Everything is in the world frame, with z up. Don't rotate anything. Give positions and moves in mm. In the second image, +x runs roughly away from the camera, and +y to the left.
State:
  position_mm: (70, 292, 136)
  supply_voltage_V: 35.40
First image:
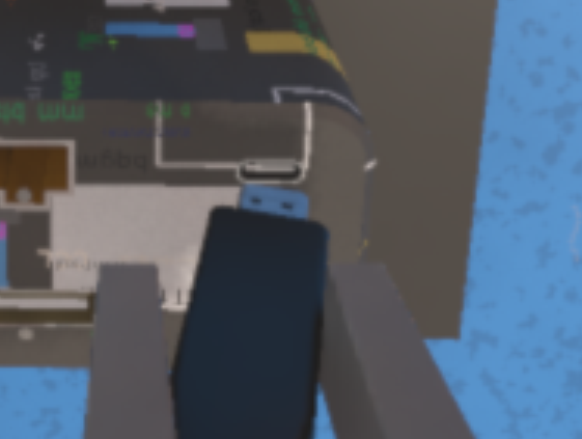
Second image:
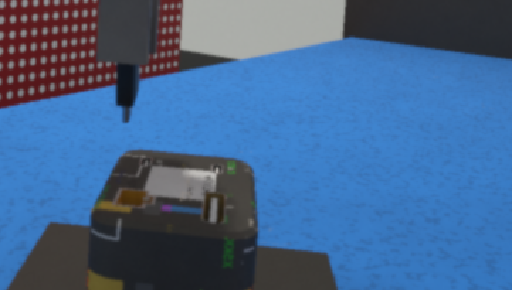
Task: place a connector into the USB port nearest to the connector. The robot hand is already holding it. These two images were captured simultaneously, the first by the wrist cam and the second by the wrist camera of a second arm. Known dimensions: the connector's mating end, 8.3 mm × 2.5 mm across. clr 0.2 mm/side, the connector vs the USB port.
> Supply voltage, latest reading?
35.40 V
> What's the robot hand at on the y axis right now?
292
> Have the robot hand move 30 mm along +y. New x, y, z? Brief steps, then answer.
Now at (70, 292, 136)
Move by (0, 30, 0)
x: 70 + 0 = 70
y: 292 + 30 = 322
z: 136 + 0 = 136
So: (70, 322, 136)
